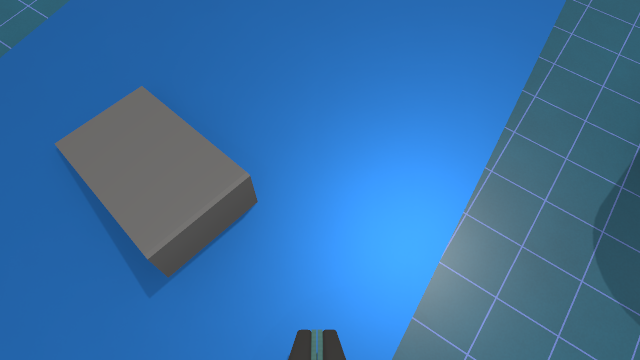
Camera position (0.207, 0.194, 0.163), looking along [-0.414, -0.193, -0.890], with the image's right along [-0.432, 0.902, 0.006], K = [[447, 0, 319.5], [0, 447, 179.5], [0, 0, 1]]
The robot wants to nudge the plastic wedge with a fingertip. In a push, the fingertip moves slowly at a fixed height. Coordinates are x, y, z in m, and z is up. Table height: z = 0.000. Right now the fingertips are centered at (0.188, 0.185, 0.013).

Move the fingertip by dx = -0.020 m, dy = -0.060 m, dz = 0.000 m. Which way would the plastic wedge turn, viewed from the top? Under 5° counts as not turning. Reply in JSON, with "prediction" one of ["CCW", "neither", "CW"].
{"prediction": "neither"}

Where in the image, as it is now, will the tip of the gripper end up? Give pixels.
(193, 209)
